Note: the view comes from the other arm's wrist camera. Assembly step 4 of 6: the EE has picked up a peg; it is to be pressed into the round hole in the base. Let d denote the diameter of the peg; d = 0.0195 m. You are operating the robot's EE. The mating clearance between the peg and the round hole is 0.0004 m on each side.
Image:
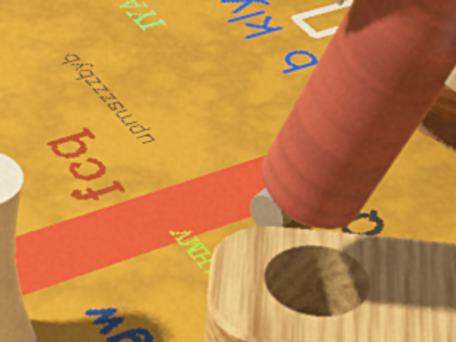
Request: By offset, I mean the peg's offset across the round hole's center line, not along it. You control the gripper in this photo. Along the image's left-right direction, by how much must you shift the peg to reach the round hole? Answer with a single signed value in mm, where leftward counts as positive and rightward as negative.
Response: -4.5 mm
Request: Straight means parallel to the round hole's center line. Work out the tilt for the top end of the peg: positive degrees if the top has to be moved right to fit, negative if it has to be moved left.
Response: -19°
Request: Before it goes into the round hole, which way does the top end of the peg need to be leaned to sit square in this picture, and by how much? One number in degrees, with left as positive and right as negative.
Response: 19°
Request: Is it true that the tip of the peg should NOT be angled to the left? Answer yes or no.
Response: yes
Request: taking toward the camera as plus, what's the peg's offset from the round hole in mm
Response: -3.0 mm
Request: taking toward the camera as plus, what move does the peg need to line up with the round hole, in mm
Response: +3.0 mm
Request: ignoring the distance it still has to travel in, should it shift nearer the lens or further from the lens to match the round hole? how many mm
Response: nearer the lens, 3.0 mm
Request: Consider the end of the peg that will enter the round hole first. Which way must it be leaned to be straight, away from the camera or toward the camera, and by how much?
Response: Toward the camera, 3°
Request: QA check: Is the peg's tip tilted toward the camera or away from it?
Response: The tip is tilted 3° away from the camera.
